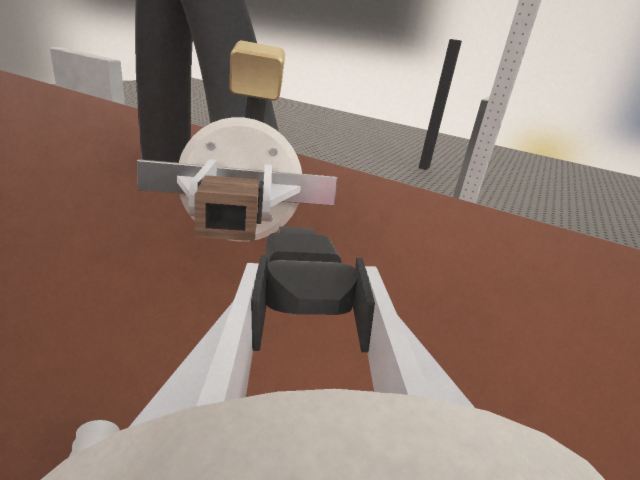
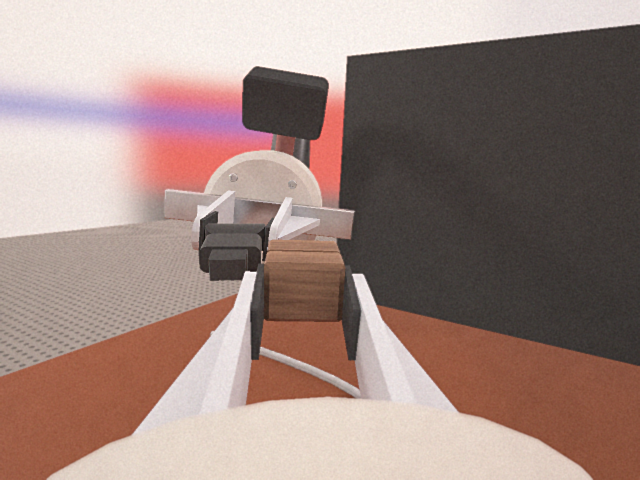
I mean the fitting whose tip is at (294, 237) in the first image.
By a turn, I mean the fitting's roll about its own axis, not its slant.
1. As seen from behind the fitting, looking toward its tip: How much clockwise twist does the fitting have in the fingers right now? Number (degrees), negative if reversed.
+4.5
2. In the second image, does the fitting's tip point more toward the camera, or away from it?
Toward
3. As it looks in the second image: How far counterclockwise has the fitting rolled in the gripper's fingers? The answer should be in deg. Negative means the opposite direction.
+4.5
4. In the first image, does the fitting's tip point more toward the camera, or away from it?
Away
